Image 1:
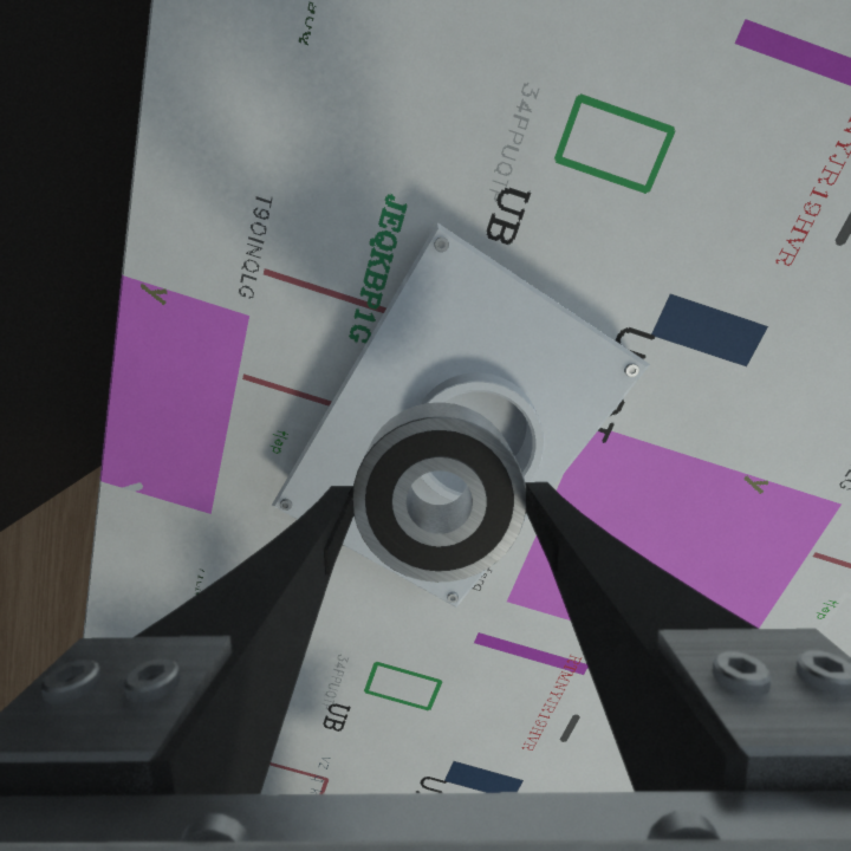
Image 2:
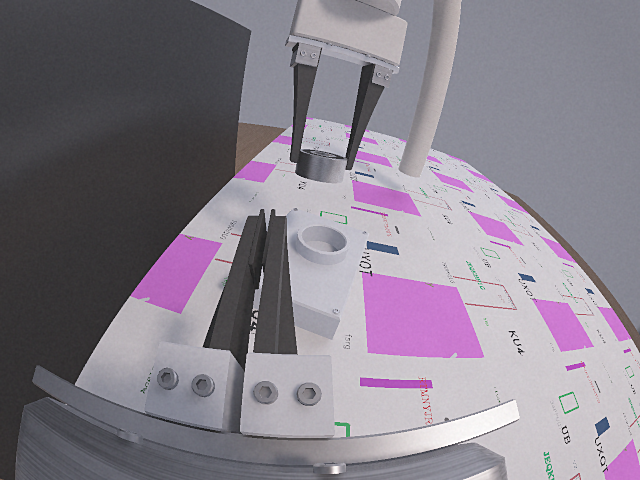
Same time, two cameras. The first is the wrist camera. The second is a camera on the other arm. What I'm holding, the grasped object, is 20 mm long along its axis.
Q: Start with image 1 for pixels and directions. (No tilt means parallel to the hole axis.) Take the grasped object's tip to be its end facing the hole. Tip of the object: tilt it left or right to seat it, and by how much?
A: Right by 2°
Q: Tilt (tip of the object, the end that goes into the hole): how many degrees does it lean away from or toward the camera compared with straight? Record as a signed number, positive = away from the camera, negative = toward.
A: 8°
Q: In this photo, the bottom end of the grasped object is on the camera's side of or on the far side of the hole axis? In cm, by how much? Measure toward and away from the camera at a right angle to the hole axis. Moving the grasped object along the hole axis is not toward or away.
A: camera's side, 1.4 cm
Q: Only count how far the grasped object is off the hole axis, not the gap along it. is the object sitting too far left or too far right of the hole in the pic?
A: too far left
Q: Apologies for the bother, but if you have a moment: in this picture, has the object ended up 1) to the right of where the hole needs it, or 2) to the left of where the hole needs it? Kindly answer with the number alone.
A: 2
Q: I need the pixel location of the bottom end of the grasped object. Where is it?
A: [438, 477]
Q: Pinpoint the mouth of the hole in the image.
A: [476, 446]
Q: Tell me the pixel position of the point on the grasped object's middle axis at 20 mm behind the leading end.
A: [439, 502]
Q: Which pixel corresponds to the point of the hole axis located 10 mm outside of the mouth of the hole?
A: [477, 456]
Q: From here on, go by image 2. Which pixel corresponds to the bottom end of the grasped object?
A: [318, 176]
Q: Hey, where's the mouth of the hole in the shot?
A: [324, 237]
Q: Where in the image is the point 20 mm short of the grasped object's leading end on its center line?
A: [323, 154]
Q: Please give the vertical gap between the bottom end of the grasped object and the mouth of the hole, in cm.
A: 5.7 cm
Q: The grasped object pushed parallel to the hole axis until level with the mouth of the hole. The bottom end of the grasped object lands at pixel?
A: [308, 229]
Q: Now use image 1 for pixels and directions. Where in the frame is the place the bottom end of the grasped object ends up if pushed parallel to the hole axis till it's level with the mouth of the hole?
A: [443, 413]
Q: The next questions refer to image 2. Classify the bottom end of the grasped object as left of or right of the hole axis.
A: left
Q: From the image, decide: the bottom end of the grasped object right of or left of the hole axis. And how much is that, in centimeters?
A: left, 1.7 cm
